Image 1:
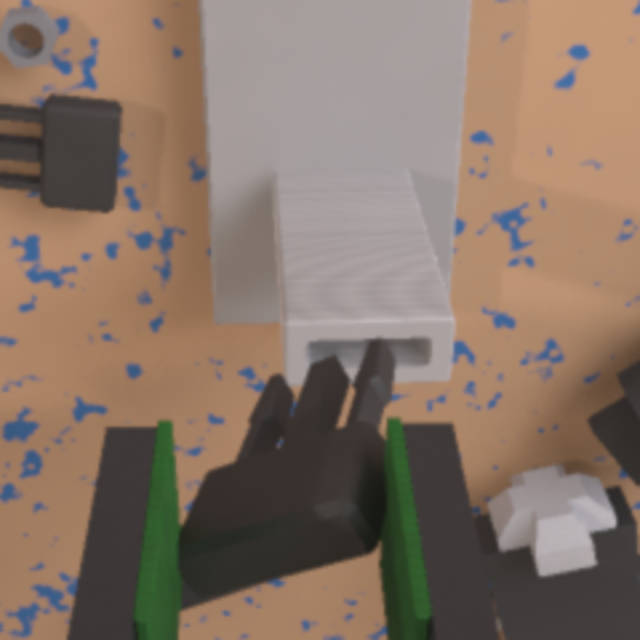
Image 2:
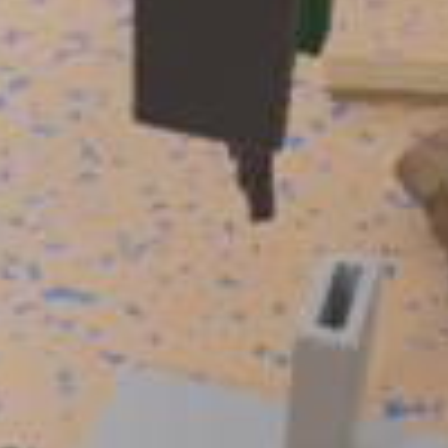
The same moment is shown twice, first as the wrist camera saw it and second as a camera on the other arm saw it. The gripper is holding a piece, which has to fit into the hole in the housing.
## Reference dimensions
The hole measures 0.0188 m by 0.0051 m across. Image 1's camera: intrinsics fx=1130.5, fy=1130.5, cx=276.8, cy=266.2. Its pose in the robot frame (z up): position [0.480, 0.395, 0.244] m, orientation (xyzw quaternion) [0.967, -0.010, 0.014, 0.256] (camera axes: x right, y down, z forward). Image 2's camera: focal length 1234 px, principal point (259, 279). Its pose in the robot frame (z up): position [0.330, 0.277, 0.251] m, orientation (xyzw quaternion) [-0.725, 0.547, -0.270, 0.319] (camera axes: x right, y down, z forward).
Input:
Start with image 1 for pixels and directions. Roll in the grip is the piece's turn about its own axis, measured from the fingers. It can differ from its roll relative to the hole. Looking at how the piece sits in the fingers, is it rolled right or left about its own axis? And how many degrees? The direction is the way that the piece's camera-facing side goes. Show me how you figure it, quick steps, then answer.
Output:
Across its leading end, its midline runs from (276, 389) to (389, 349)
Square in the fingers, that would run from (268, 362) to (396, 377)
So it's rolled about 29° left
Answer: 29° left
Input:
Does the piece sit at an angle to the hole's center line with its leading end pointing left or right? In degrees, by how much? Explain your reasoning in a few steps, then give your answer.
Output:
Leading end at (331, 369)
30 mm back along its center line: (274, 537)
If it were straight, that would be at (354, 544)
The difference has a component of 77.7 px left
At about 10.12 px/mm, that's 77.7 / 10.12 = 7.7 mm
Its tail end leans asin(7.7 / 30) = 15° that way, so its leading end points right
Answer: 15° right
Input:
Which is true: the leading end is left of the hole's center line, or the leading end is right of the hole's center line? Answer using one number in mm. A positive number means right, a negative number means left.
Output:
-5.2
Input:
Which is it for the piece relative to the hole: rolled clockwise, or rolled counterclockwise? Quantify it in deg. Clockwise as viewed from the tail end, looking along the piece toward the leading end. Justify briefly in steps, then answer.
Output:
Across its leading end, its midline runs from (276, 389) to (389, 349)
Matched to the hole, that would run from (268, 361) to (396, 377)
So it's rolled about 29° counterclockwise
Answer: 29° counterclockwise
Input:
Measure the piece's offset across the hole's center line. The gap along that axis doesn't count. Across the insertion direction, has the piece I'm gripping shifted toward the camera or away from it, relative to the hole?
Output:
It has shifted toward the camera.
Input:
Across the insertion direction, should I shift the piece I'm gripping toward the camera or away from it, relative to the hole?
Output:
I should shift it away from the camera.
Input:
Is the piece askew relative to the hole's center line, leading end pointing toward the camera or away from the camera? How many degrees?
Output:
3° away
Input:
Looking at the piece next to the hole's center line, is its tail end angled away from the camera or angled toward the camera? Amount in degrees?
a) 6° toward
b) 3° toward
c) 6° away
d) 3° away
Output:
b
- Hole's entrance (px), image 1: (368, 353)
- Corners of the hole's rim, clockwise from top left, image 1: (305, 340), (432, 337), (430, 365), (305, 369)
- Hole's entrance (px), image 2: (340, 295)
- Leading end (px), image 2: (250, 185)
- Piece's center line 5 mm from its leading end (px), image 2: (249, 166)
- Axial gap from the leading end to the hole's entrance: 26.4 mm
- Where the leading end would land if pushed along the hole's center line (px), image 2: (245, 304)
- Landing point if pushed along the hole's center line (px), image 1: (317, 262)
